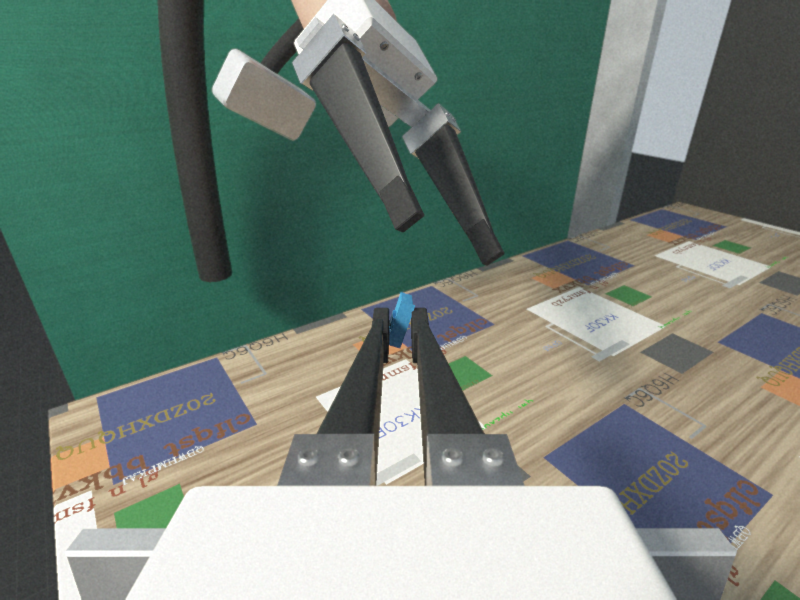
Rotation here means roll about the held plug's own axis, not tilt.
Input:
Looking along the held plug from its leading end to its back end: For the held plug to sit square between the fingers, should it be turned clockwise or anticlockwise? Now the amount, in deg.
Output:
17.6° clockwise
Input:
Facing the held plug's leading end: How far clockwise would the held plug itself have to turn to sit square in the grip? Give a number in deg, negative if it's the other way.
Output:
17.6
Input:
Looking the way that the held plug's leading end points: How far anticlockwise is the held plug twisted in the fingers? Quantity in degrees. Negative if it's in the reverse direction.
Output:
-17.6
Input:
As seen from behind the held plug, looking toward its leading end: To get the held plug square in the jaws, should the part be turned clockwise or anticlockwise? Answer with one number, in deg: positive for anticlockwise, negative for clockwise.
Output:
17.6
